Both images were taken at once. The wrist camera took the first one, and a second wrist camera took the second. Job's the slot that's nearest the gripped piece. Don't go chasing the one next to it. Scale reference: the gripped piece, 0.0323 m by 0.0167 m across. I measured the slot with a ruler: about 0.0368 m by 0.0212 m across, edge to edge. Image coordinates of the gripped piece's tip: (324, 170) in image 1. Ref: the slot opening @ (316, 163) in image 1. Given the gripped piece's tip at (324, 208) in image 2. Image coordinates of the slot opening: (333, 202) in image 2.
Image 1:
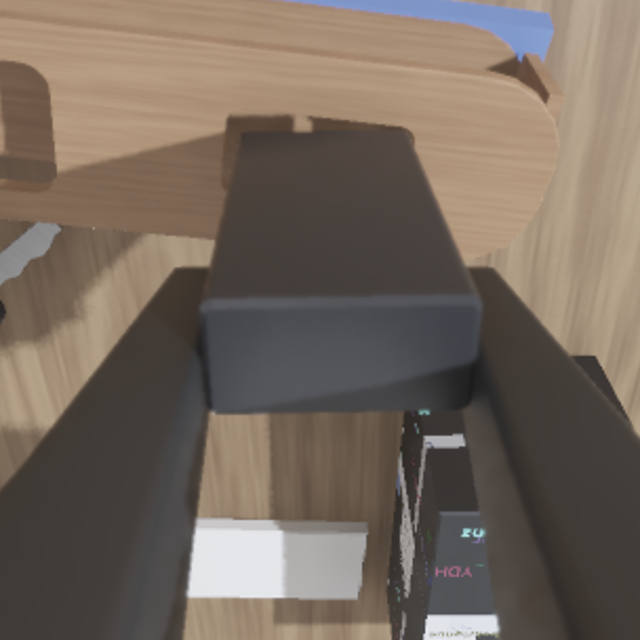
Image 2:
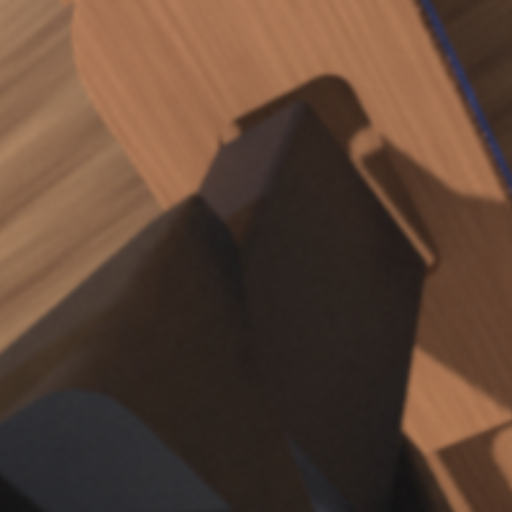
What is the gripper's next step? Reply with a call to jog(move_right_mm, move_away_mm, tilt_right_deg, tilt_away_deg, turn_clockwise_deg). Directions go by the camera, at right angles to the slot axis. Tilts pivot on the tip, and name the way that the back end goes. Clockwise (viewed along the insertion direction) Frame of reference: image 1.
jog(-1.5, 0.7, -2, 11, 8)
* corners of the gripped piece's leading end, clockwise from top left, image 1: (242, 134), (405, 132), (401, 204), (245, 206)
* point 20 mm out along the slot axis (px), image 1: (316, 229)
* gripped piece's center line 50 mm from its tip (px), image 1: (338, 335)
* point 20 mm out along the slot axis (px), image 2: (336, 270)
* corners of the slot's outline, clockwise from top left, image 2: (208, 132), (340, 64), (449, 267), (328, 322)
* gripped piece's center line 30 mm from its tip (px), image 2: (284, 336)
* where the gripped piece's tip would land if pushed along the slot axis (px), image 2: (324, 198)
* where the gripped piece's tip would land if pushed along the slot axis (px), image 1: (323, 160)
